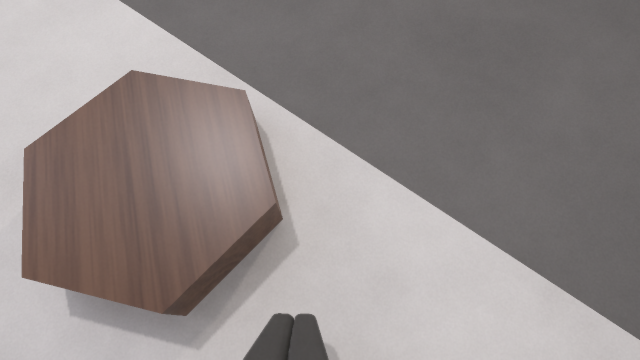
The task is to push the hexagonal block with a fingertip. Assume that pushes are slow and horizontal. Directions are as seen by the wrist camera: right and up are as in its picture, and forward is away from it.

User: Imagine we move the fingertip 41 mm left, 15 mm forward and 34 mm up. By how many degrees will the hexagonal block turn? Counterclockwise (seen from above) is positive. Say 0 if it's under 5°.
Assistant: 0
